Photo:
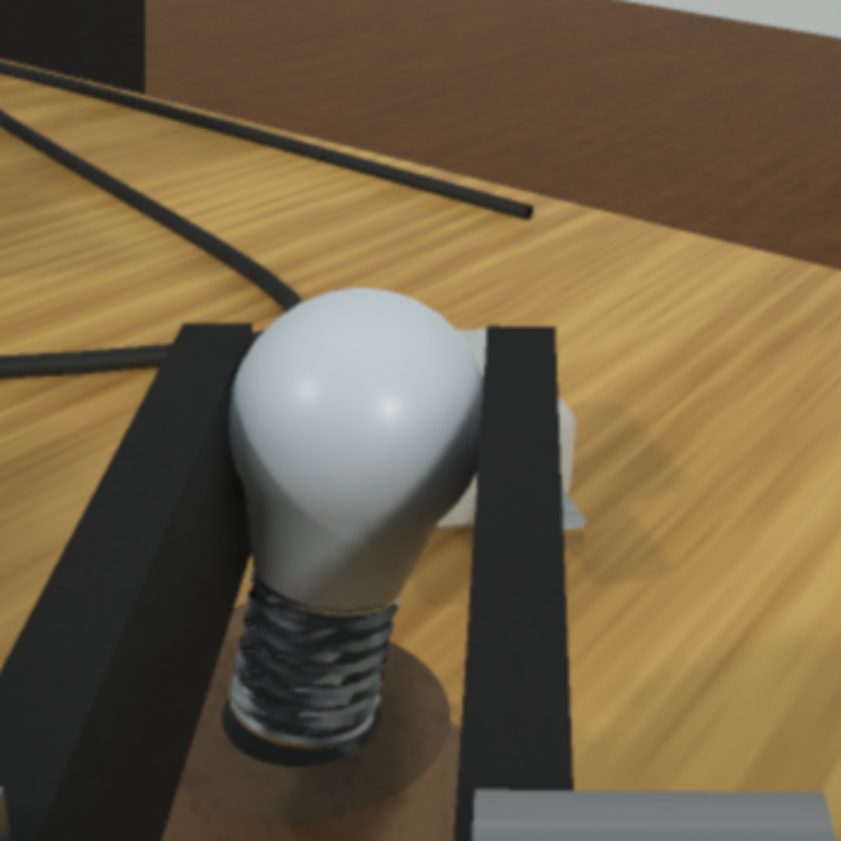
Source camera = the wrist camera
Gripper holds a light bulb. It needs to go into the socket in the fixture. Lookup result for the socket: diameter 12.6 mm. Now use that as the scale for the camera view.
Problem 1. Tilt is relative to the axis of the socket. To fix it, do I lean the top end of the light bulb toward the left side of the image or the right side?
Left side
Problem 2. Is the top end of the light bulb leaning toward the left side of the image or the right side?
Right side
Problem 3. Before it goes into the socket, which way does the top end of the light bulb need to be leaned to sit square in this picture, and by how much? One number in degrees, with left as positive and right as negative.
8°
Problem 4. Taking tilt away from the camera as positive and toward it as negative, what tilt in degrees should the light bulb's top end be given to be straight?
-6°
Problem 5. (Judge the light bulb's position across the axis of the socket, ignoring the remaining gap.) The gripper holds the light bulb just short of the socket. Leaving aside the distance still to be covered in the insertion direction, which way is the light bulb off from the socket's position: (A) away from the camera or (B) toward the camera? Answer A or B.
B
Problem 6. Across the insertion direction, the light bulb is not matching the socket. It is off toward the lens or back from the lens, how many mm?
Toward the lens, 0.9 mm.
